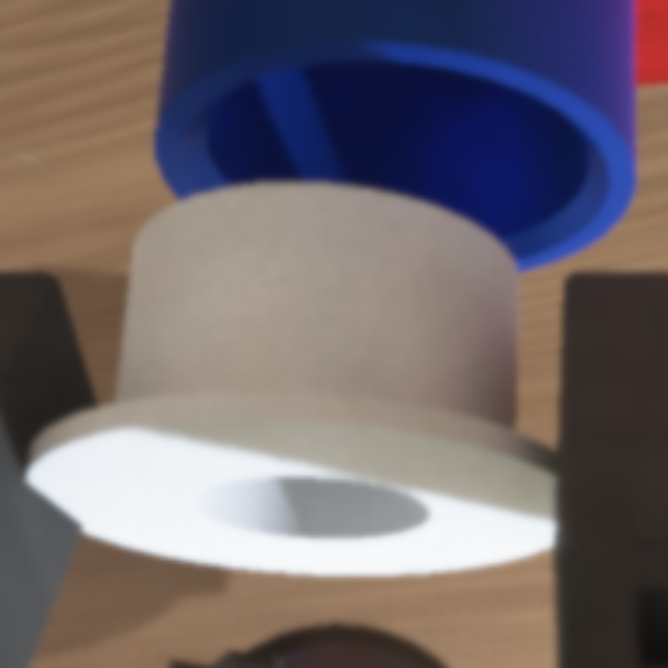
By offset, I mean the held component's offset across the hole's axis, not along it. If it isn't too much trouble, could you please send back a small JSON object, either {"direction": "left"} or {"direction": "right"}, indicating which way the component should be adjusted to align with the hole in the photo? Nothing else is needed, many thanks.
{"direction": "right"}
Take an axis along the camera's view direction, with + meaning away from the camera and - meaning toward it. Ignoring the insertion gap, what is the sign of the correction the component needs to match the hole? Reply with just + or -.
-
